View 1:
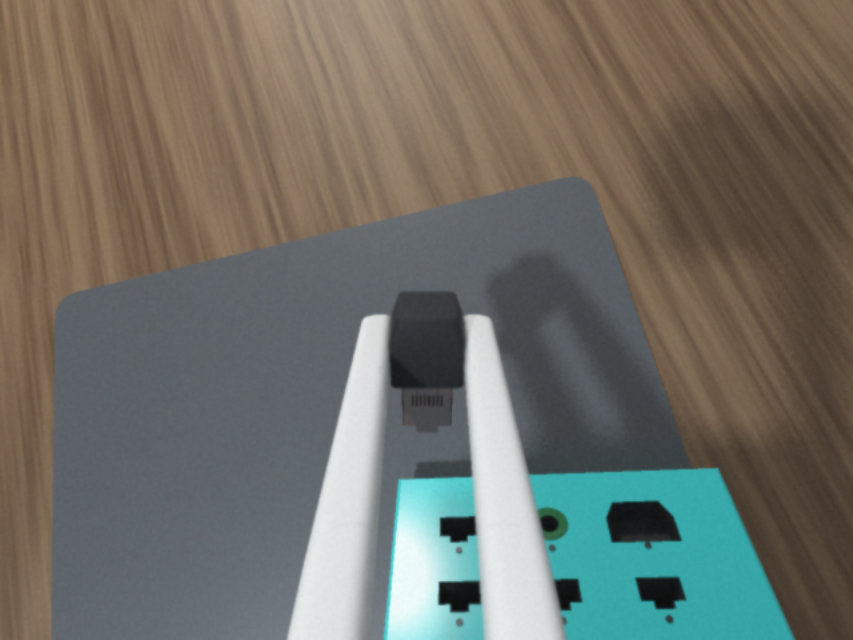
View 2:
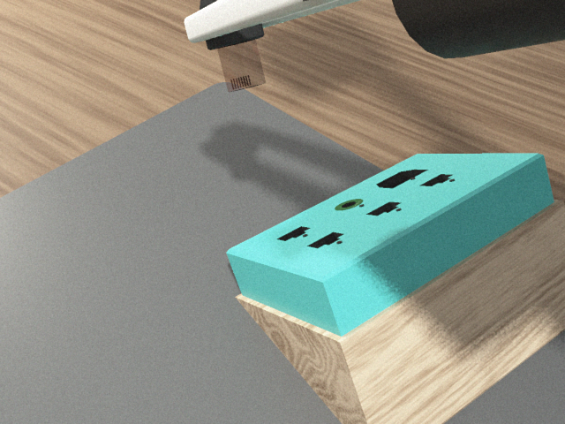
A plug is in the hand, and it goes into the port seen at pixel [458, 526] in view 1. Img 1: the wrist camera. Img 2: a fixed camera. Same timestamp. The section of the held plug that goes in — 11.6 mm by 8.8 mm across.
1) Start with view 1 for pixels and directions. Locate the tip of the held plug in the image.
(427, 416)
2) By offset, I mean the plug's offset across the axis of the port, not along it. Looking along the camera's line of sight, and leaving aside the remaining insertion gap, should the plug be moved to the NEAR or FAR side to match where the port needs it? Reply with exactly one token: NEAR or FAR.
FAR
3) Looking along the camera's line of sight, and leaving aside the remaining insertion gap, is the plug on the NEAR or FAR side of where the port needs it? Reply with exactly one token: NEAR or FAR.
NEAR
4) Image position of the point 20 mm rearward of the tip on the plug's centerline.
(427, 352)
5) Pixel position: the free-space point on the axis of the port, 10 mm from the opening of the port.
(456, 506)
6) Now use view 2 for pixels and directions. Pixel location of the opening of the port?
(293, 233)
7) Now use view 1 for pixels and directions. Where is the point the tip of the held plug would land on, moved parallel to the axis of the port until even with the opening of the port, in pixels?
(446, 555)
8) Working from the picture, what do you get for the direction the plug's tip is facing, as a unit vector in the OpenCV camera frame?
[0.00, 0.80, 0.60]
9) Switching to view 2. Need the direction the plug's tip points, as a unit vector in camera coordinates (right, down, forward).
[0.23, 0.95, 0.22]
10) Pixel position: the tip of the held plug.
(247, 87)
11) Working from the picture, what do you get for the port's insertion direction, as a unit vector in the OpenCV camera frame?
[0.31, 0.91, 0.26]
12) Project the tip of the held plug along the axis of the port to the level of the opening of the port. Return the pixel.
(299, 240)
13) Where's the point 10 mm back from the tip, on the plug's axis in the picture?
(239, 58)
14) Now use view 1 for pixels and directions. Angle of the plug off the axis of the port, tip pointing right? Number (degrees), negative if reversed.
-6
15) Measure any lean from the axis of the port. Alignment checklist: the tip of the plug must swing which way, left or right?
right
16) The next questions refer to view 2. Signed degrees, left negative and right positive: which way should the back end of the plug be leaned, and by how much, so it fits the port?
-5°
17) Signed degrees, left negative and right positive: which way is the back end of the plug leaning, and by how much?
+5°
